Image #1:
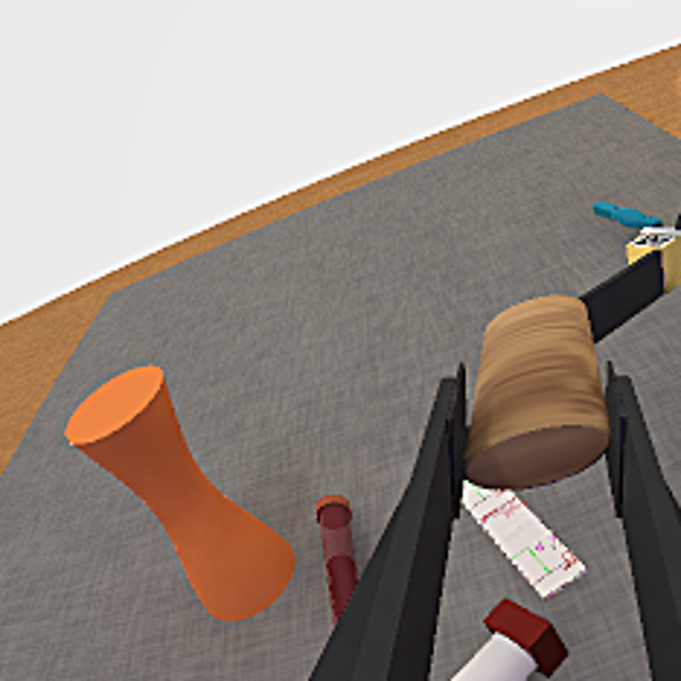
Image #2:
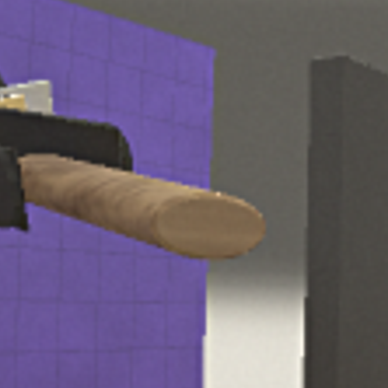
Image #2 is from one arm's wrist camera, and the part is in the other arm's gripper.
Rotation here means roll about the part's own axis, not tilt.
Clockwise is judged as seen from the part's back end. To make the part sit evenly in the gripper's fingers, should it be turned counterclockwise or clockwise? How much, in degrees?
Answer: clockwise, 18°
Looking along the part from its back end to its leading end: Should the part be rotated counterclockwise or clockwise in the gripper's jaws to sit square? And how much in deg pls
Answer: clockwise, 18°
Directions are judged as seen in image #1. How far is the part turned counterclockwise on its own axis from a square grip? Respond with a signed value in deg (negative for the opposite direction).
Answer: 18
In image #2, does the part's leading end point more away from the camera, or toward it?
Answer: toward
